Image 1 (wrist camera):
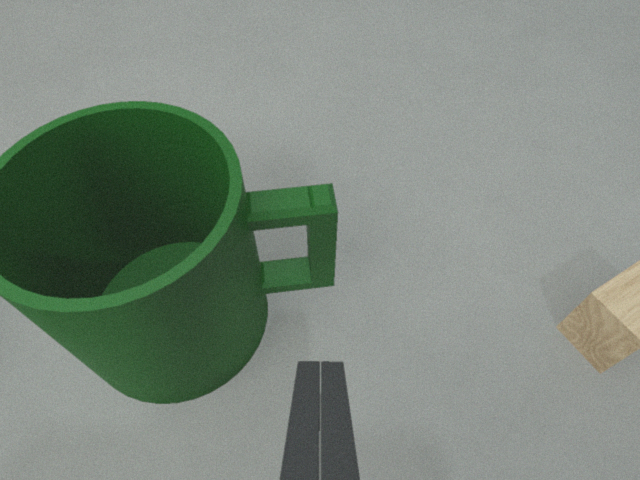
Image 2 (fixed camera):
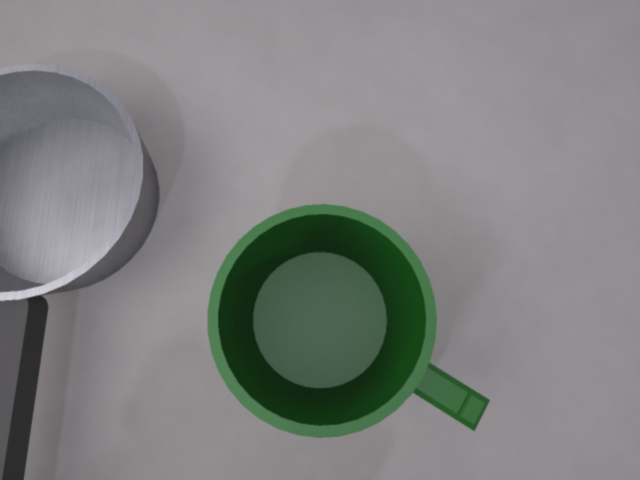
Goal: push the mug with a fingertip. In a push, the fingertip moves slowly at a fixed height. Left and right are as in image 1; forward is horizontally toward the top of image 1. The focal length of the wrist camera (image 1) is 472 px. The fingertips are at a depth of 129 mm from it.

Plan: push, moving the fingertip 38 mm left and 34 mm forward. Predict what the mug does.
It slides along with almost no turn.
